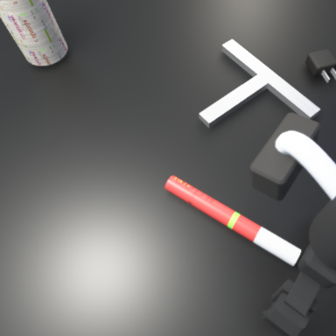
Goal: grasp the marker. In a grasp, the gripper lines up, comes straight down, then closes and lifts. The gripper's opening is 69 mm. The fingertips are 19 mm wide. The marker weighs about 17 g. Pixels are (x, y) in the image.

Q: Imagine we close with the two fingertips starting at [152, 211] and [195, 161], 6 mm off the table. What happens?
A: It's held firmly, and lifts cleanly.
